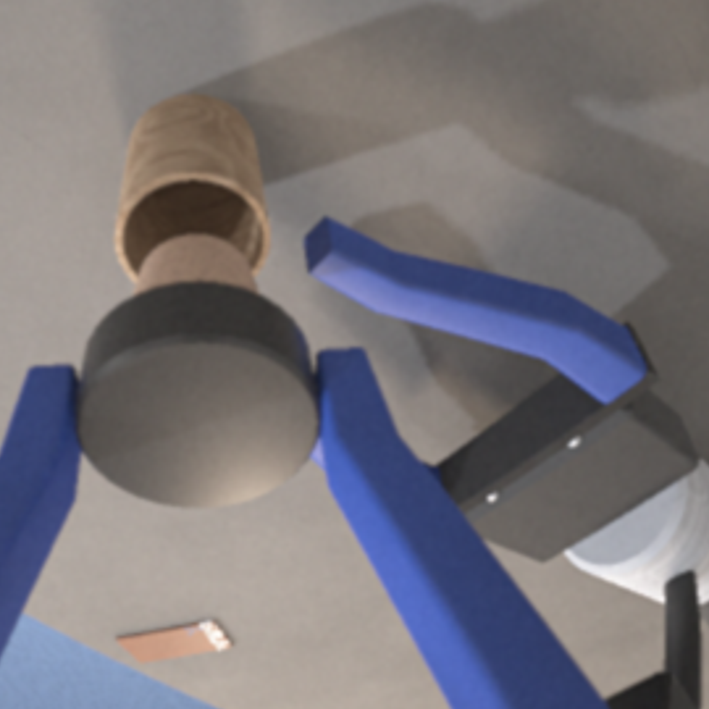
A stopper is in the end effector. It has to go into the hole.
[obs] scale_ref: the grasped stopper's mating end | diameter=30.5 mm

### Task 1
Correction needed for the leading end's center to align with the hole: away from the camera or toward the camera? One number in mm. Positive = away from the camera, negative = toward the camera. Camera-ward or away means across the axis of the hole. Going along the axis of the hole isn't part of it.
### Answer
-5
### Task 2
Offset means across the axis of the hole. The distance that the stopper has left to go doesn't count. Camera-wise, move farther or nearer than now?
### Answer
Nearer
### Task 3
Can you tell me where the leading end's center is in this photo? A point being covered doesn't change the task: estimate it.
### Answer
(196, 283)
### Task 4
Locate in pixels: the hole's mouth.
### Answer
(192, 242)
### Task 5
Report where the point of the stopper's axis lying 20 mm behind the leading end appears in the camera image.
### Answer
(196, 342)
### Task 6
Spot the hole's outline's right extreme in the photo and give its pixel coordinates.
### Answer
(263, 241)
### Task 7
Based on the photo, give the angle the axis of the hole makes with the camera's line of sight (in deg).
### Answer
32
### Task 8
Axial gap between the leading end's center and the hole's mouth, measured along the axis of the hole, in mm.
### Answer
8 mm
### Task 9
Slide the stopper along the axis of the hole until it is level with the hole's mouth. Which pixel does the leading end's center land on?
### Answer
(195, 262)
